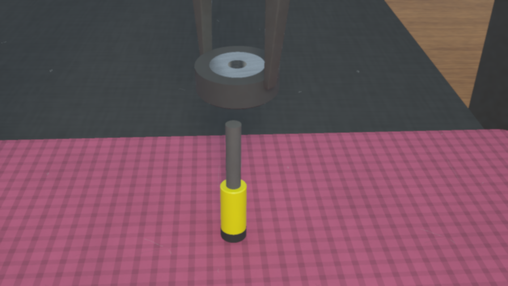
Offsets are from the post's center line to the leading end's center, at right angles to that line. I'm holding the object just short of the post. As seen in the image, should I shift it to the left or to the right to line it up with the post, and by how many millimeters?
To the left, 2.5 mm

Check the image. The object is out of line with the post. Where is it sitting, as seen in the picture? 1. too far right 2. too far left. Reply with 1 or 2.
1

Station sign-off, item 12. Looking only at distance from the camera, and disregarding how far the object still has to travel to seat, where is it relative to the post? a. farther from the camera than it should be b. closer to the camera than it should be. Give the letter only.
a

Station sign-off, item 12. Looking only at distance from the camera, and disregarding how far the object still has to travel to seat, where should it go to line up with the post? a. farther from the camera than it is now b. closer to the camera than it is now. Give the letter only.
b

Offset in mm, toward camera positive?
-2.3 mm

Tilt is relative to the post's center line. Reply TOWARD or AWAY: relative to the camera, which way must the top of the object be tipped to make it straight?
AWAY

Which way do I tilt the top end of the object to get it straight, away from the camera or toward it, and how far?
Away from the camera, 3.8 degrees
